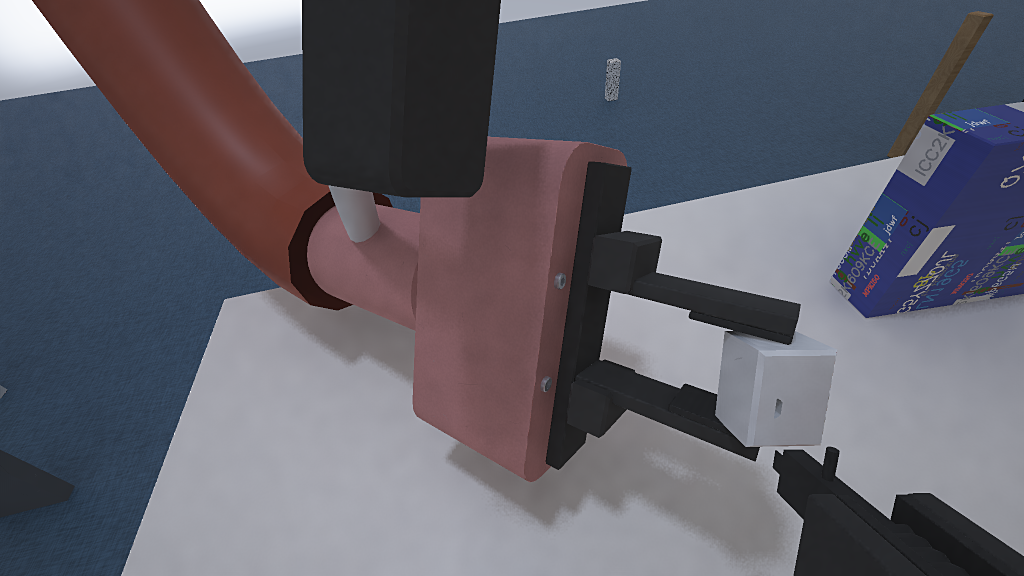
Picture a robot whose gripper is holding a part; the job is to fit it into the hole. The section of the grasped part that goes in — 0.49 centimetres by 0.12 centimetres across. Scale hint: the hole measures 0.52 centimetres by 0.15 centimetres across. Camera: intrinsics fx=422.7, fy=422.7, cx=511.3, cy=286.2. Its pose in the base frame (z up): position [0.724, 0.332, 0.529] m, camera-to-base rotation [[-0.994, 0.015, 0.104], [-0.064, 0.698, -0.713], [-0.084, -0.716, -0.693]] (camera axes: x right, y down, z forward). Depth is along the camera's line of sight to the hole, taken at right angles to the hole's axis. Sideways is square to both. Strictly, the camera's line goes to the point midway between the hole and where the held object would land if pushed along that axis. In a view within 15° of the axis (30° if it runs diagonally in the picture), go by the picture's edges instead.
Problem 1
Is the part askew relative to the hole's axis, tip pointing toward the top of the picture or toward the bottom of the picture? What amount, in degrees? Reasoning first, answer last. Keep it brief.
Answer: Tip at (776, 458)
10 mm back along its center line: (806, 486)
If it were straight, that would be at (806, 486)
The difference has a component of 0.3 px toward the top of the picture
At about 4.71 px/mm, that's 0.3 / 4.71 = 0.1 mm
Its tail end leans asin(0.1 / 10) = 1° that way, so its tip points toward the bottom of the picture
Answer: 1 degree down
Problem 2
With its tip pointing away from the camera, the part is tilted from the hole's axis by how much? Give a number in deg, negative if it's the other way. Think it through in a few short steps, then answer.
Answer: Tip at (776, 458)
10 mm back along its center line: (806, 486)
If it were straight, that would be at (806, 486)
The difference has a component of 0.2 px nearer to the camera
At about 3.98 px/mm, that's 0.2 / 3.98 = 0.1 mm
Its tail end leans asin(0.1 / 10) = 1° that way, so its tip points further from the camera
Answer: 1
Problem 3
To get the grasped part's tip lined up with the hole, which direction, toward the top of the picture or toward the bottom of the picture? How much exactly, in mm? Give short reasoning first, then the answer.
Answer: Tip at (776, 458), hole at (778, 408)
Gap along the axis ≈ 3.0 mm
Pushed straight in, it lands at (768, 451)
Its miss has a component of 39.4 px toward the bottom of the picture
Scale that way ≈ 4.19 px/mm
Offset = 39.4 / 4.19 = 9.4 mm
Answer: 9.4 mm up
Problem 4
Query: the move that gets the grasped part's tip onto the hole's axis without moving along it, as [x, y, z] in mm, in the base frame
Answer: [-1.5, -6.2, 9.4]
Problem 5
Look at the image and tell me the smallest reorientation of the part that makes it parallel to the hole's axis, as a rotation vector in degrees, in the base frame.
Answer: [0, 0, 0]
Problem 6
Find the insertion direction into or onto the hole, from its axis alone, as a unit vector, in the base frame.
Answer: [0.14, -0.84, -0.53]
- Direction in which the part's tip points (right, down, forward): [-0.04, -0.20, 0.98]
